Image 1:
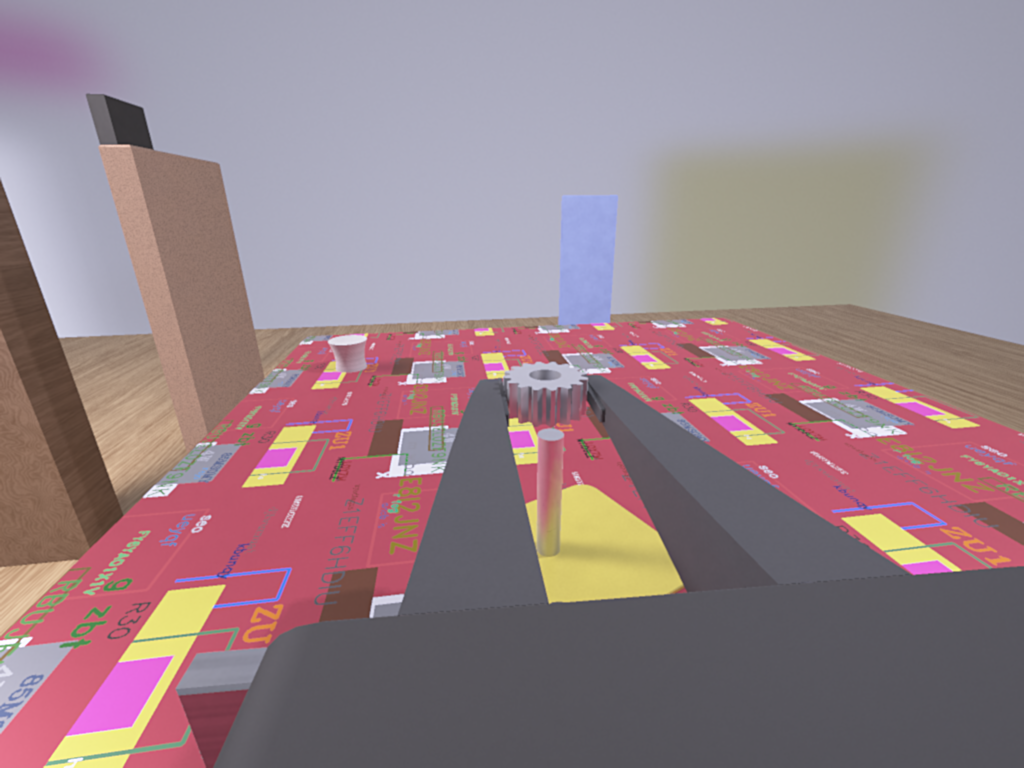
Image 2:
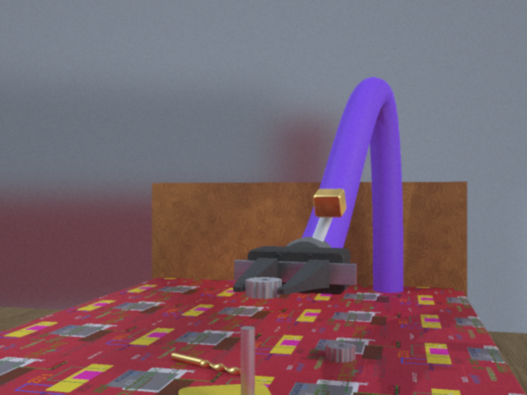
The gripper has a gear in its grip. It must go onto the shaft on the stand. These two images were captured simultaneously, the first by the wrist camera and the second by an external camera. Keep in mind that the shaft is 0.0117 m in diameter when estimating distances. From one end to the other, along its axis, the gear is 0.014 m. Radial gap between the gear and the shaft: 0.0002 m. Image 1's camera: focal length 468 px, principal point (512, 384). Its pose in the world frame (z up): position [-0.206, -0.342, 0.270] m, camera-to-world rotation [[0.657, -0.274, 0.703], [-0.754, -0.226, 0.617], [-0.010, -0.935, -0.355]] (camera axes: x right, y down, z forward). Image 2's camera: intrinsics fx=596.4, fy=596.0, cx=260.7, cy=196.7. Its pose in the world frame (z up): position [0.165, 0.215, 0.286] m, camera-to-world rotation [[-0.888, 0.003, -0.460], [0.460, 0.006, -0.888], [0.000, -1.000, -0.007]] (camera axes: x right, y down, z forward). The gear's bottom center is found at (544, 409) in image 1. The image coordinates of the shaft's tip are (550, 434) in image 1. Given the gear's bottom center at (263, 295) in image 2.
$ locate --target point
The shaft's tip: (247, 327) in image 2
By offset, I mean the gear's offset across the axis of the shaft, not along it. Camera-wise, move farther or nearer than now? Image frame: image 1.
Farther
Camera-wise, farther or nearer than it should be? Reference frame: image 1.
Nearer
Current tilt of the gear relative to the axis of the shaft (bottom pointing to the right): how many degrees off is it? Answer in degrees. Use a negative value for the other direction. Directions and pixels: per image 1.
0.0
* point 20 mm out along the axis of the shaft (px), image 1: (551, 393)
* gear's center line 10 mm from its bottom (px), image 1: (545, 385)
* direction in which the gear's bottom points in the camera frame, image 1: [0.01, 0.93, 0.35]
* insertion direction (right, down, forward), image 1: [0.01, 0.93, 0.35]
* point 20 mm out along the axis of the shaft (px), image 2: (247, 303)
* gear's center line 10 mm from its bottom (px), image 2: (263, 284)
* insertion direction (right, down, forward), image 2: [0.00, 1.00, 0.01]
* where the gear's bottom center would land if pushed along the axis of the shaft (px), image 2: (263, 322)
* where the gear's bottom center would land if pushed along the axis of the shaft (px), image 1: (543, 462)
